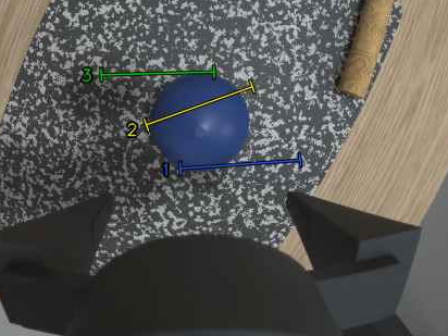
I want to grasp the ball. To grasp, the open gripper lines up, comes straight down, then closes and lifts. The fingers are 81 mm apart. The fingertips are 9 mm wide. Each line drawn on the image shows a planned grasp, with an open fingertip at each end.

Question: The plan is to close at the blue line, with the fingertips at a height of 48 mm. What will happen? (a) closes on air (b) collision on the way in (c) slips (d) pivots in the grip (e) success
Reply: b
